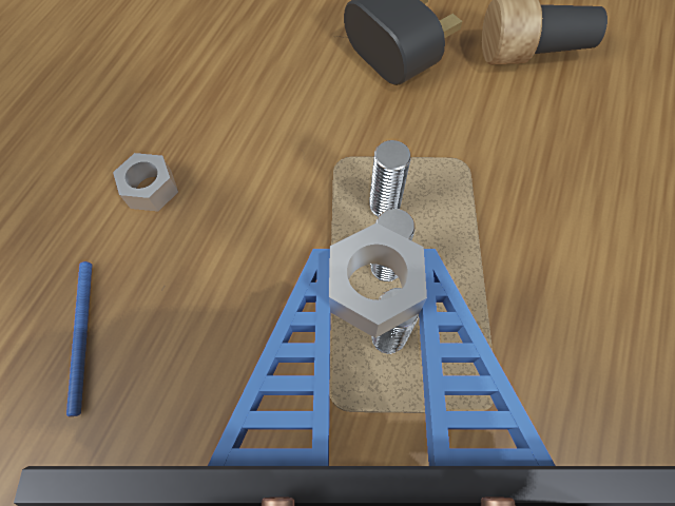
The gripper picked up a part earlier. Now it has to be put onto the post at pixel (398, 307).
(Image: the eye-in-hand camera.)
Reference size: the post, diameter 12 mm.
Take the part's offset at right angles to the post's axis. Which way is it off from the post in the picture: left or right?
Left
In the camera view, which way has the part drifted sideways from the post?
To the left
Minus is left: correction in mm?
7 mm
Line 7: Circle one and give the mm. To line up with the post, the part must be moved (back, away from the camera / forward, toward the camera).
Back, away from the camera, 6 mm
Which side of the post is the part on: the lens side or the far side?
the lens side
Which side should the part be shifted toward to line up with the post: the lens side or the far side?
the far side
